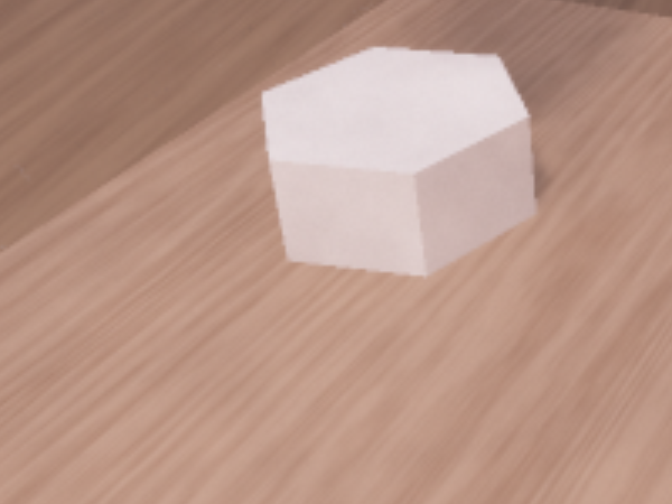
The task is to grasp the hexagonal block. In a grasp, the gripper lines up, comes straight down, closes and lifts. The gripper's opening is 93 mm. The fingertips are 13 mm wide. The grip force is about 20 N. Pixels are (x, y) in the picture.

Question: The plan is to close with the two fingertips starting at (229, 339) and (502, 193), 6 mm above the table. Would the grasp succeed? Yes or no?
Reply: No
